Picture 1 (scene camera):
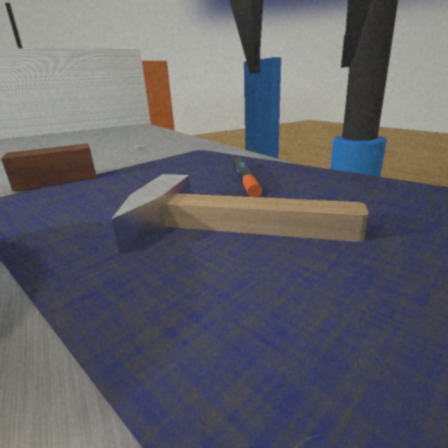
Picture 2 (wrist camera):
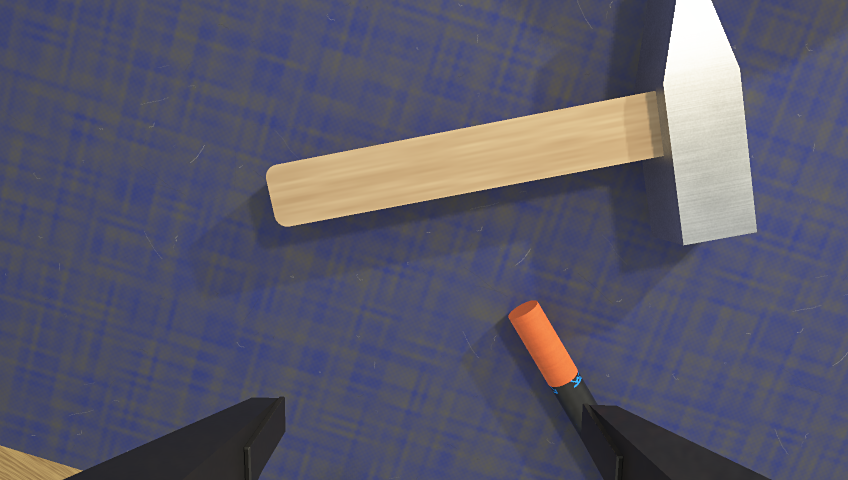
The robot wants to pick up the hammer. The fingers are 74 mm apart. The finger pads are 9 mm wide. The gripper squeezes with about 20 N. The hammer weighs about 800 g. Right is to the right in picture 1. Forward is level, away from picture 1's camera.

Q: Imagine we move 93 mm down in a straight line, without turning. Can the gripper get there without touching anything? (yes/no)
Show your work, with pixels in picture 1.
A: Path of the gripper's tip: (297, 70) to (292, 171)
Height above the table: 128 mm to 36 mm
Nothing is in the way.
Answer: yes
